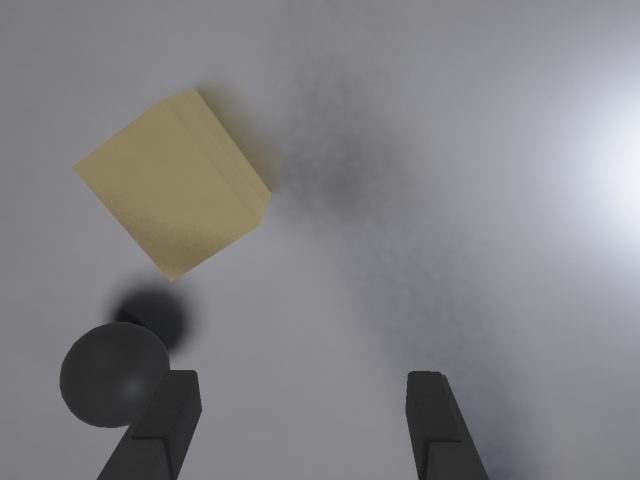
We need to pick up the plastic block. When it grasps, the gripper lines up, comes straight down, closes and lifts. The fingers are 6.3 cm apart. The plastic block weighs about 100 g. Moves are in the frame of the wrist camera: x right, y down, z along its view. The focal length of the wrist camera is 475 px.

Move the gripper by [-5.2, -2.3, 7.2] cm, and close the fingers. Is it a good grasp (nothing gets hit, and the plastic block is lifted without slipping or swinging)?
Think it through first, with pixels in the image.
Open fingertips: [125, 290] and [262, 290]
Their height above the table: 2.7 cm
Way in: clear.
Between the pads: nothing. They close 0.6 cm to the side of it.
Answer: No.

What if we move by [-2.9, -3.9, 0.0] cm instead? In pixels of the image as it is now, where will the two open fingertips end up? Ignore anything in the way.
[104, 264] and [309, 264]

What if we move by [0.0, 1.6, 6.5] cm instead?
[237, 379] and [379, 380]

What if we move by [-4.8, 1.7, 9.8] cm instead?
[154, 363] and [276, 364]

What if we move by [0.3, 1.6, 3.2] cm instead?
[230, 407] and [400, 408]

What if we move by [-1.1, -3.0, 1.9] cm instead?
[183, 288] and [364, 288]

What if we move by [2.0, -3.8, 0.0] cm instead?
[266, 267] and [473, 267]

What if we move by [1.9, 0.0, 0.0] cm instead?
[261, 391] and [467, 392]

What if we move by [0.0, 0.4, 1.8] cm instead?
[213, 387] and [396, 388]
